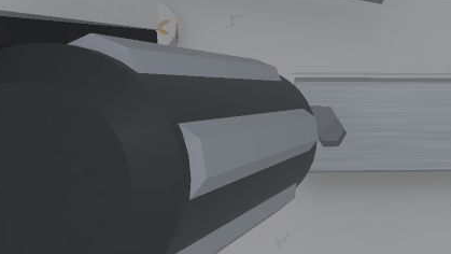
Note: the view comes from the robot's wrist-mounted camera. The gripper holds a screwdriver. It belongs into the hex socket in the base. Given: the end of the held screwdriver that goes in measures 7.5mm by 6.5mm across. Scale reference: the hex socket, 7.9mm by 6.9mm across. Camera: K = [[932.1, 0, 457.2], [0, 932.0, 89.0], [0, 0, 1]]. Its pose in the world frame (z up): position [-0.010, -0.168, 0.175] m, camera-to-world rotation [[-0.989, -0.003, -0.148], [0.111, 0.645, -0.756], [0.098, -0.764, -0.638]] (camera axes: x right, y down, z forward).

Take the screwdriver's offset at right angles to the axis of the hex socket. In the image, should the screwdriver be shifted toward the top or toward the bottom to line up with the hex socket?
Toward the bottom
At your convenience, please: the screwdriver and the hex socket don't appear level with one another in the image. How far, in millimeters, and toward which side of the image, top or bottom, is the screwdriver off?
Toward the top, 4.2 mm
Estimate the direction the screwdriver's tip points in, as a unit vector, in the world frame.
[-0.14, -0.76, -0.64]
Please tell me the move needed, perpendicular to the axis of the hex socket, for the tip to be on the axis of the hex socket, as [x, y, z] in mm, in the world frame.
[-2.0, 2.3, -3.5]
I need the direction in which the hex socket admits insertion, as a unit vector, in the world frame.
[0.00, -0.83, -0.55]
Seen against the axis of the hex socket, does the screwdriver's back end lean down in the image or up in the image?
up
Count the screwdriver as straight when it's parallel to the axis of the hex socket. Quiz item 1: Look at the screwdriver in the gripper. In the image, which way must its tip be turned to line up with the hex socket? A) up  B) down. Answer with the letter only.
A
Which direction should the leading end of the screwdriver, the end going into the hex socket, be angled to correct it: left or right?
left
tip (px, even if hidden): [322, 120]
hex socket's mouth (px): [330, 133]
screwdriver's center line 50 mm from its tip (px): [286, 128]
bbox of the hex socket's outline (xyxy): [315, 119, 345, 146]
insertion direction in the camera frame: [-0.15, -0.12, 0.98]
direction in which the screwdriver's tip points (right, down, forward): [-0.01, 0.00, 1.00]
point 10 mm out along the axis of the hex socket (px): [331, 139]
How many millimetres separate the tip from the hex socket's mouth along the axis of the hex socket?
Unclear when looking along the axis: probably 0 to 22 mm. A side view would help.
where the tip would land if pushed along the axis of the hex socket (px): [322, 116]
